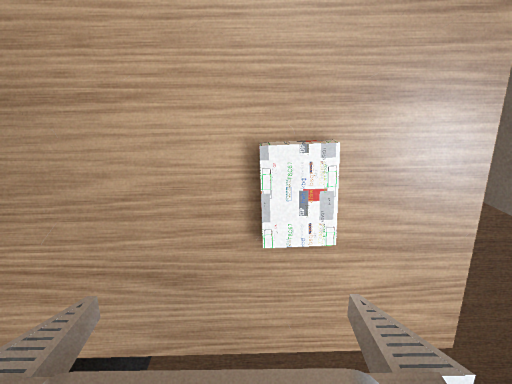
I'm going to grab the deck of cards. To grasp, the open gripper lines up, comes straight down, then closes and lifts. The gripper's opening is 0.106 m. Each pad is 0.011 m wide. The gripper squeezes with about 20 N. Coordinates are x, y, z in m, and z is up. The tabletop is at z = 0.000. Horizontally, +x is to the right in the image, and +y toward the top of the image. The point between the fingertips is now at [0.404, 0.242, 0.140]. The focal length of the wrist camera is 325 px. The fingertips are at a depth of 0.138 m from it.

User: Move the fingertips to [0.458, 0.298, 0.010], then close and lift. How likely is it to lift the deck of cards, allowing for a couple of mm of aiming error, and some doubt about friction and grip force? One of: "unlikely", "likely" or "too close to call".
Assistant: unlikely

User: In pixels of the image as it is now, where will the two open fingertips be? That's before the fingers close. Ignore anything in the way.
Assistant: [236, 133] and [375, 134]
